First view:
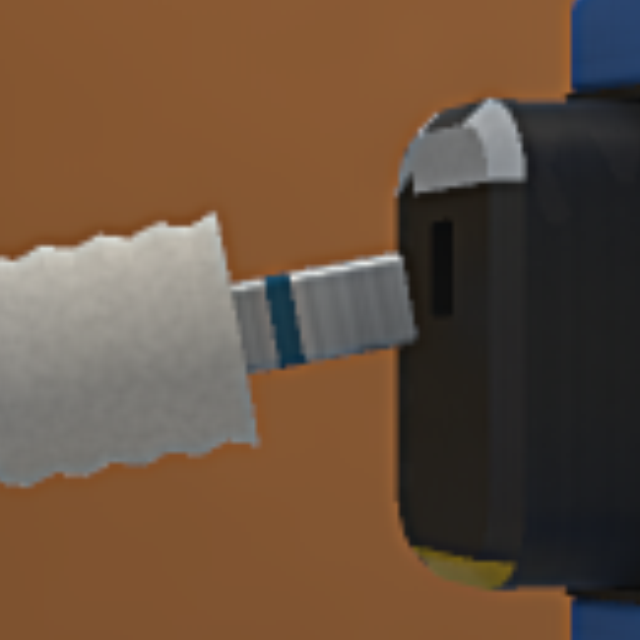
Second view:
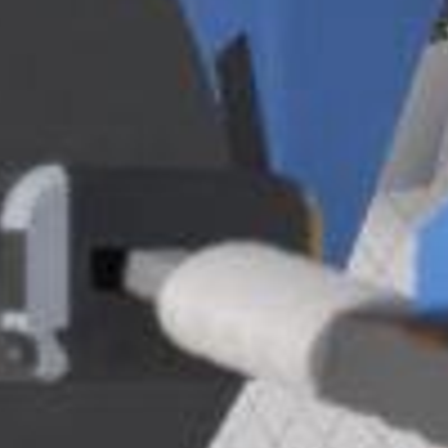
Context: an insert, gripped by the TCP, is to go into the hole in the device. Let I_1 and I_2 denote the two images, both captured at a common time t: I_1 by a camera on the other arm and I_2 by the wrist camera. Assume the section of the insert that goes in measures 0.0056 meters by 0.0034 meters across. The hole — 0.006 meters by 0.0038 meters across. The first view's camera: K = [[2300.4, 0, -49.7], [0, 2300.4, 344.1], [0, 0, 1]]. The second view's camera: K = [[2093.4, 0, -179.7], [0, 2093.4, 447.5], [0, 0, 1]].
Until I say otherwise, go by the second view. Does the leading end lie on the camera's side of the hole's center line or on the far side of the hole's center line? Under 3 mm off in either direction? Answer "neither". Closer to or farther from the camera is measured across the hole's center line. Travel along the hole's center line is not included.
neither
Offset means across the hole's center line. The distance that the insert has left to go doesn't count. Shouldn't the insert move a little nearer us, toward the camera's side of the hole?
Yes
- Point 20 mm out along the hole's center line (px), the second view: [242, 257]
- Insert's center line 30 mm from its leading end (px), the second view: [410, 366]
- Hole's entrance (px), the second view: [123, 269]
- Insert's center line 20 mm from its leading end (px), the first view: [87, 357]
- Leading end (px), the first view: [406, 297]
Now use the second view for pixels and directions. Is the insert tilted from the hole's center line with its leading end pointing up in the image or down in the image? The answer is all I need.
Up
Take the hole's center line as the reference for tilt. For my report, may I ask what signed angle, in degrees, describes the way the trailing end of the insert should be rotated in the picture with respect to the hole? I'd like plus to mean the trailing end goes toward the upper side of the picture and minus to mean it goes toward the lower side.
+16°
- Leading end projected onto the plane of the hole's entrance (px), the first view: [441, 297]
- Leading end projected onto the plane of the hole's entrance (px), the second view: [142, 271]
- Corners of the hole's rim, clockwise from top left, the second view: [89, 245], [156, 246], [156, 292], [89, 292]
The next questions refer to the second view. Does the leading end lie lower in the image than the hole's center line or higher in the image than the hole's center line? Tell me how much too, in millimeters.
Lower, 0.3 mm
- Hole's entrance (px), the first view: [442, 269]
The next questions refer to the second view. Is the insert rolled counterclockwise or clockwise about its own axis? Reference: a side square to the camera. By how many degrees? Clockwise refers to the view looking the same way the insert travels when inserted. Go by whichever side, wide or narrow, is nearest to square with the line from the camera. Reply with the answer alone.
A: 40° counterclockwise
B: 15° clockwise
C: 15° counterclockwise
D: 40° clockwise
C
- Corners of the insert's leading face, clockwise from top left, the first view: [395, 252], [401, 253], [418, 343], [411, 341]
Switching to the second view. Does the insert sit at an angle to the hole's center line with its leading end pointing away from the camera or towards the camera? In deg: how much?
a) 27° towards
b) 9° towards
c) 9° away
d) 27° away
b
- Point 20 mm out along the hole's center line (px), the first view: [127, 267]
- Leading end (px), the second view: [154, 270]
